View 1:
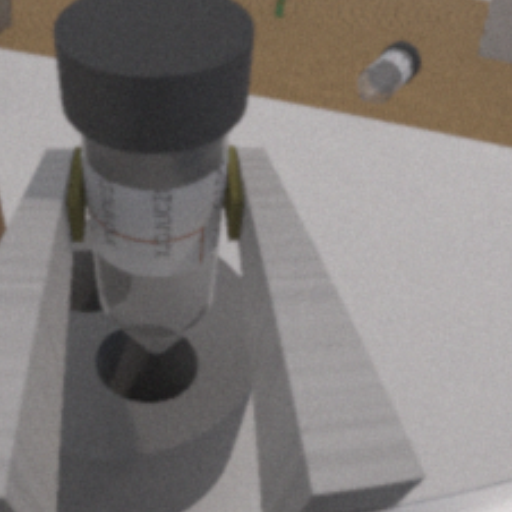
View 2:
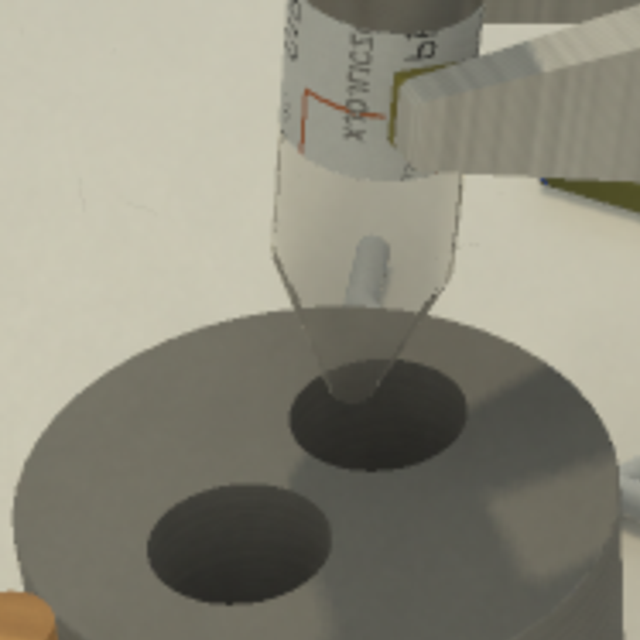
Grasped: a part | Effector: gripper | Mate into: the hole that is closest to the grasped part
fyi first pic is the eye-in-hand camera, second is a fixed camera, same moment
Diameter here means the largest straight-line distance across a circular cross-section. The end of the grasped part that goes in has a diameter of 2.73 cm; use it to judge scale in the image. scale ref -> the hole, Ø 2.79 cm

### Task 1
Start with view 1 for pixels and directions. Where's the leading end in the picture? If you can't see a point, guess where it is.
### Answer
(156, 342)

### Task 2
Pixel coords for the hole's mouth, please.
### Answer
(147, 361)

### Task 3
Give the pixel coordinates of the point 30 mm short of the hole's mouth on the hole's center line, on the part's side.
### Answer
(154, 284)

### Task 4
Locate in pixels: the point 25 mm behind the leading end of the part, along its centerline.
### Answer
(156, 287)

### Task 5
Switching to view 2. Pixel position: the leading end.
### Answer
(350, 389)

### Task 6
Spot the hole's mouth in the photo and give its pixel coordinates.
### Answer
(378, 414)

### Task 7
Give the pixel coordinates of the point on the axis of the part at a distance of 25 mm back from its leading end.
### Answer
(363, 252)

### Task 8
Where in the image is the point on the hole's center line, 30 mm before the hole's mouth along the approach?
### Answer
(363, 249)

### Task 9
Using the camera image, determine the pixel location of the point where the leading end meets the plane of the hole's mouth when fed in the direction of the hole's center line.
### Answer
(353, 412)

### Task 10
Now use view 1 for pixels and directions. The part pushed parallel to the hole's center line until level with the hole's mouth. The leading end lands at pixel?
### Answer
(155, 352)

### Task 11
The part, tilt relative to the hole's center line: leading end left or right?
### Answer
Right

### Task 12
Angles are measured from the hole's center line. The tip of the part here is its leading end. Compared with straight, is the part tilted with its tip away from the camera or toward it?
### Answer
It's tilted with its tip away from the camera.

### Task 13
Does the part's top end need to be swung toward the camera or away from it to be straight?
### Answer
The top end needs to be swung away from the camera.

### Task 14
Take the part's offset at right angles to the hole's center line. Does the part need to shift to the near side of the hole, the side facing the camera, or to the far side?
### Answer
near

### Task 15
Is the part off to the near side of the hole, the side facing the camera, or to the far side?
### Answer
far

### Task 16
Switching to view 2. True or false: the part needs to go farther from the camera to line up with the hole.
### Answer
False
